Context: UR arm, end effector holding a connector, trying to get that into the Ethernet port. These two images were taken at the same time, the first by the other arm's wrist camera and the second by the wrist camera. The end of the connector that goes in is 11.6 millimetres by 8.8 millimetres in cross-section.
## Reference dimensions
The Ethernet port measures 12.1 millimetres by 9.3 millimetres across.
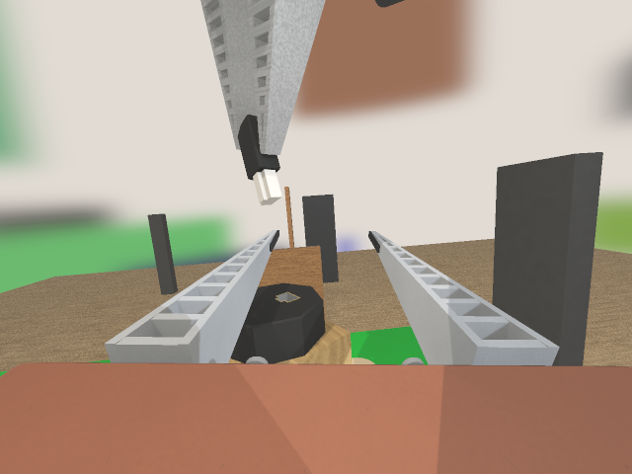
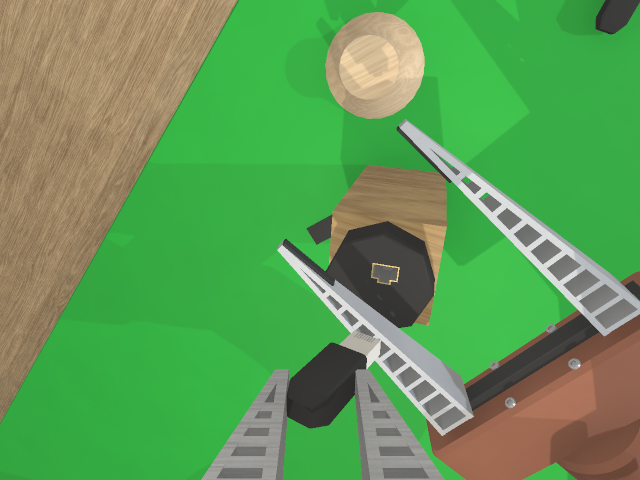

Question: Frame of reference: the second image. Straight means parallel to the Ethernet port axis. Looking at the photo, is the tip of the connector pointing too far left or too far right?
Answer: It's pointing too far right.
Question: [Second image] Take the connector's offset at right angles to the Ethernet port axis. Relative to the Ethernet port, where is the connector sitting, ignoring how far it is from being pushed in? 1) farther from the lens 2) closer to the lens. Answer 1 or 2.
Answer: 1
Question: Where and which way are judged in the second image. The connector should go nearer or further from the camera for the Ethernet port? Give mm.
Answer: Nearer, 4 mm.
